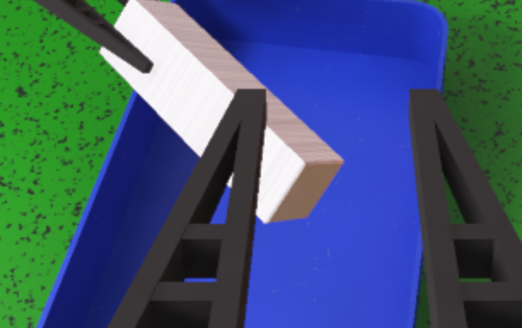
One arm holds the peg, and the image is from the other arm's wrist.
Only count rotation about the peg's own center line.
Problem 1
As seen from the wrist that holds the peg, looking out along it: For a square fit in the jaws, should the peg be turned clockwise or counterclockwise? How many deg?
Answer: clockwise, 9°
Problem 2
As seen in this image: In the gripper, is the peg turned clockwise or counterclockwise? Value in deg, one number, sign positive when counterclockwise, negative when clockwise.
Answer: -9
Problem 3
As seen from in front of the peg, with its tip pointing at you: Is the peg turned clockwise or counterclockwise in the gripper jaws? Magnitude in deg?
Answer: clockwise, 9°
